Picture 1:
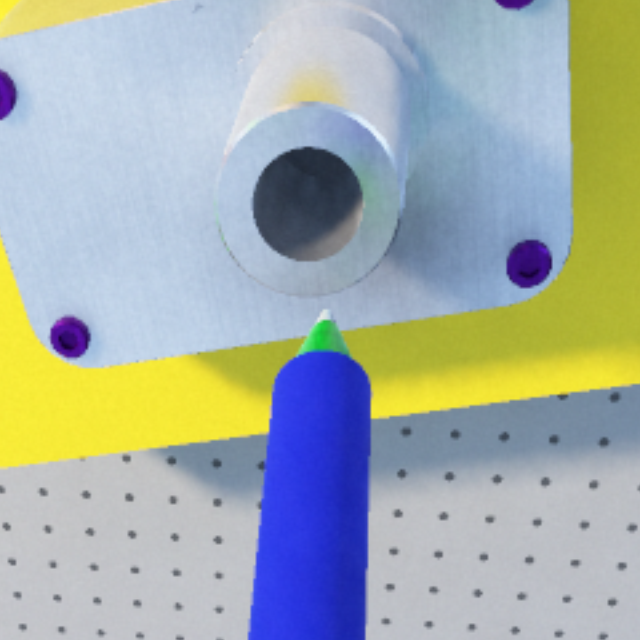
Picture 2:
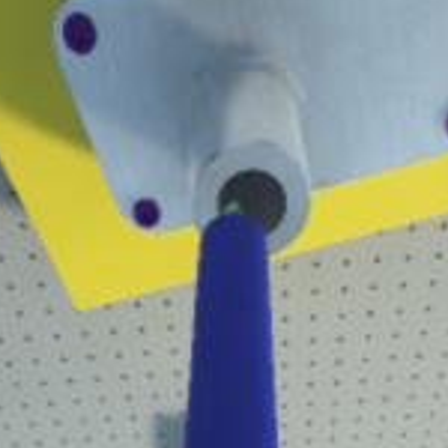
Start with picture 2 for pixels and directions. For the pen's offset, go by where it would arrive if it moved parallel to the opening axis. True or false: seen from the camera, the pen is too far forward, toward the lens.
True
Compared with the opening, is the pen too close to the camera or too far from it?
Too close
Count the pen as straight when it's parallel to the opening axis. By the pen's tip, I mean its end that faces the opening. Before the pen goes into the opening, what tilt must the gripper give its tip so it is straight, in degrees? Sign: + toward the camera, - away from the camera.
+7°
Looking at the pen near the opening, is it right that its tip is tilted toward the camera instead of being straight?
No
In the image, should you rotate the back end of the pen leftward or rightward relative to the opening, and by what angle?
Rightward, 2°
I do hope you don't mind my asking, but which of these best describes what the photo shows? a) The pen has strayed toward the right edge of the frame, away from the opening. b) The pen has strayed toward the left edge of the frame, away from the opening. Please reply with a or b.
b
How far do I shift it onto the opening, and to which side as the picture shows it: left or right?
2.9 mm to the right
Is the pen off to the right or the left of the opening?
It's off to the left.
